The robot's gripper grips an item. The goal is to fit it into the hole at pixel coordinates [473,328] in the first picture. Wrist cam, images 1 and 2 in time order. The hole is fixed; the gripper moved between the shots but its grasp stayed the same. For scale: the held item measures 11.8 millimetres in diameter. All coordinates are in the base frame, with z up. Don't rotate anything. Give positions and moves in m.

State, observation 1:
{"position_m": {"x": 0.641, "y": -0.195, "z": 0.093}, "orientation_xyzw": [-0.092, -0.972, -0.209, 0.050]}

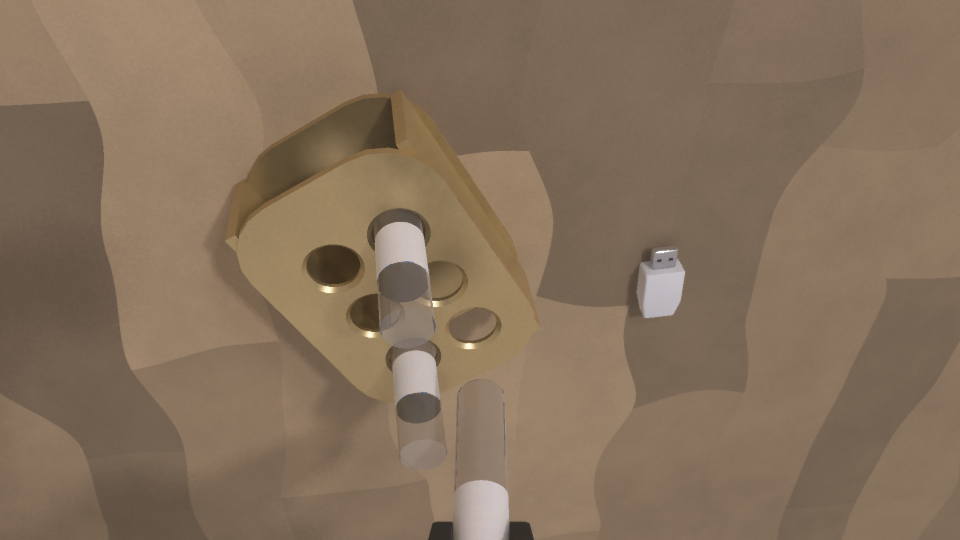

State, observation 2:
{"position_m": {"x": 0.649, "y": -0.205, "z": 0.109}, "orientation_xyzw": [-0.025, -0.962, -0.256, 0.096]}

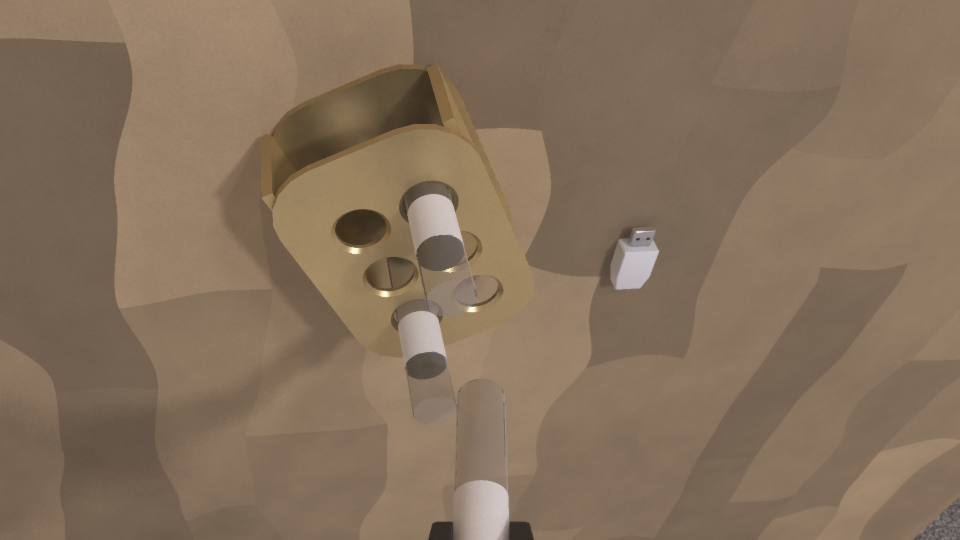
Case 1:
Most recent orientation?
[-0.025, -0.962, -0.256, 0.096]
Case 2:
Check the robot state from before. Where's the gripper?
{"x": 0.649, "y": -0.205, "z": 0.109}
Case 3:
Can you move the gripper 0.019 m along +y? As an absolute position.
{"x": 0.649, "y": -0.186, "z": 0.109}
